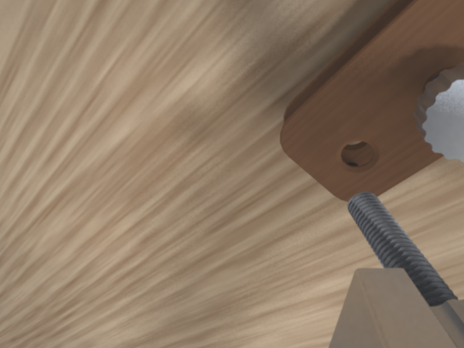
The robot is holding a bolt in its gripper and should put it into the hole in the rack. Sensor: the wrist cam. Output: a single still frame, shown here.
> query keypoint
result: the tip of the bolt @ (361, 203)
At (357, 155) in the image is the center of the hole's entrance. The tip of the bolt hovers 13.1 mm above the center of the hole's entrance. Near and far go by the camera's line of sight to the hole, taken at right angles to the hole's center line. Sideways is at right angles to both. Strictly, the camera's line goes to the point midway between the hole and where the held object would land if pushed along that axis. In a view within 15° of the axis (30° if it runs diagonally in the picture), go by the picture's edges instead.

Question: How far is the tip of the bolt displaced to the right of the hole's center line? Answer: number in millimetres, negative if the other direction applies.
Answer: -1.4
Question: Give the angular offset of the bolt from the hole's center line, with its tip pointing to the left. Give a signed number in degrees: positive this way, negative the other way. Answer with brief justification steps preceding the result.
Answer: Tip at (361, 203)
30 mm back along its center line: (430, 301)
If it were straight, that would be at (381, 299)
The difference has a component of 49.6 px to the right
At about 6.24 px/mm, that's 49.6 / 6.24 = 7.9 mm
Its rear end leans asin(7.9 / 30) = 15° that way, so its tip points to the left
Final answer: 15
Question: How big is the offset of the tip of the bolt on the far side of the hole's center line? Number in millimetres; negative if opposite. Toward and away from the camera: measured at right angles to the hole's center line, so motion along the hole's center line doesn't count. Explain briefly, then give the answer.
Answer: Tip at (361, 203), hole at (357, 155)
Gap along the axis ≈ 13.1 mm
Pushed straight in, it lands at (356, 176)
Its miss has a component of 20.3 px further from the camera
Scale that way ≈ 2.98 px/mm
Offset = 20.3 / 2.98 = 6.8 mm
Final answer: 6.8
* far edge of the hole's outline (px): (360, 168)
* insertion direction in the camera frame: [0.27, -0.52, 0.81]
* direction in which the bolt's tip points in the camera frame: [0.00, -0.52, 0.86]
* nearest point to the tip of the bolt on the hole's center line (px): (363, 180)
